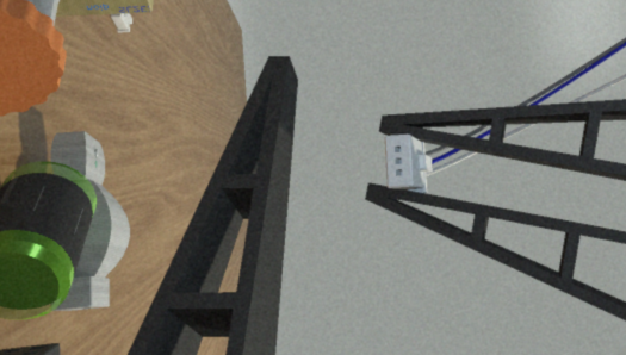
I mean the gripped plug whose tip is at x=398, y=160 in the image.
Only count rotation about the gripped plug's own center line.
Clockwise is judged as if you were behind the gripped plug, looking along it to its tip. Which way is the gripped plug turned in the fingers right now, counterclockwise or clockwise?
clockwise
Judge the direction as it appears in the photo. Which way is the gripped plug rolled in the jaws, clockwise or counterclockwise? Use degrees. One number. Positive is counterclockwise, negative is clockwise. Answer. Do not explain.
+14
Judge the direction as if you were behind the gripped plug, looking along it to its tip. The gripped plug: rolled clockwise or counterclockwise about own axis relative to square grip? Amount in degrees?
14° clockwise
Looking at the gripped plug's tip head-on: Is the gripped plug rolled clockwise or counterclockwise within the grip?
counterclockwise
